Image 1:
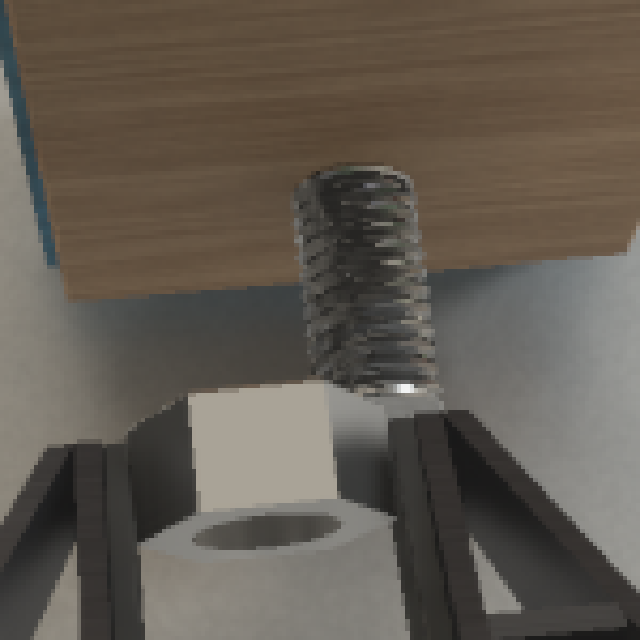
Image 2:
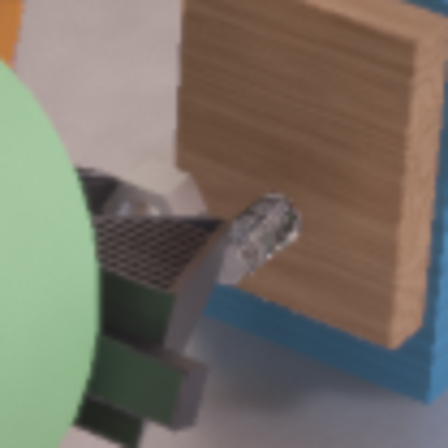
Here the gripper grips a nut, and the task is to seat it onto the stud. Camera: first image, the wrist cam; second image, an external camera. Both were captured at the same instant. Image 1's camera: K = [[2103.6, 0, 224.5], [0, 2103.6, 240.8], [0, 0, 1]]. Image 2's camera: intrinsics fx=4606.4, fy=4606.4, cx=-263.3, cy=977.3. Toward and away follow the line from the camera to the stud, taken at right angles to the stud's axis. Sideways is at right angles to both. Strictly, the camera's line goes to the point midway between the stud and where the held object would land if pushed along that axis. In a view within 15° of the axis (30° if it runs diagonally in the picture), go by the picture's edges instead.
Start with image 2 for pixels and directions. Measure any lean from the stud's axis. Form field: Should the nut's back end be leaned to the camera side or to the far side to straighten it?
The back end should be leaned 2° to the camera side.
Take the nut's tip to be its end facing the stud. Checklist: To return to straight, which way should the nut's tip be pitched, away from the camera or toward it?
The tip should be pitched 2° away from the camera.
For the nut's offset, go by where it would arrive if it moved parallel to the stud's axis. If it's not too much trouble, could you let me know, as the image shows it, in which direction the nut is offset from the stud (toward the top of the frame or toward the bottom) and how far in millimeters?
Toward the top of the frame, 11 mm
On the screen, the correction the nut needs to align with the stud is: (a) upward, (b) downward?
(b) downward
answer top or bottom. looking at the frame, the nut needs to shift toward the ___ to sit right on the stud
bottom
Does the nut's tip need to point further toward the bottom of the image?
Yes
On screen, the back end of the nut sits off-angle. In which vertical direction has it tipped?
Down
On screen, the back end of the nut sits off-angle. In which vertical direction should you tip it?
Up
